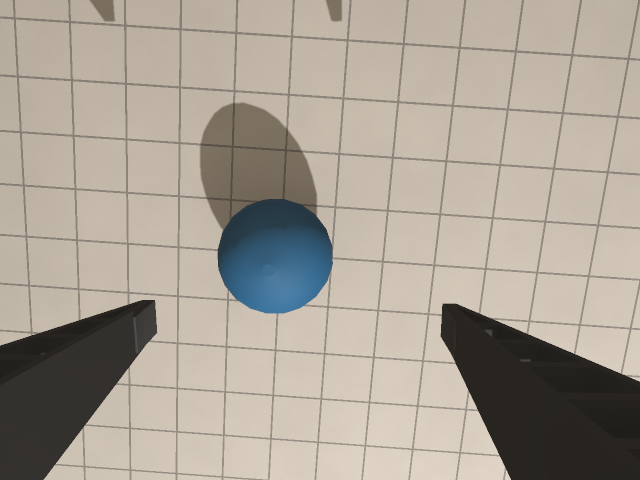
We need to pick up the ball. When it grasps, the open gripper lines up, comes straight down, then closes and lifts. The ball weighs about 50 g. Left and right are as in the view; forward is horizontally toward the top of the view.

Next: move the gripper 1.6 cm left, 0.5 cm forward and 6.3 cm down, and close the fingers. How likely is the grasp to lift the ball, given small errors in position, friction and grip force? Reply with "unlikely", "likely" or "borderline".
borderline

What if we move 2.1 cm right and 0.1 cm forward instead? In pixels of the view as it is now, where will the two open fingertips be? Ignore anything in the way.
[220, 313] and [507, 316]

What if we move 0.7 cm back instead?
[157, 337] and [440, 341]

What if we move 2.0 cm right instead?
[217, 317] and [504, 320]
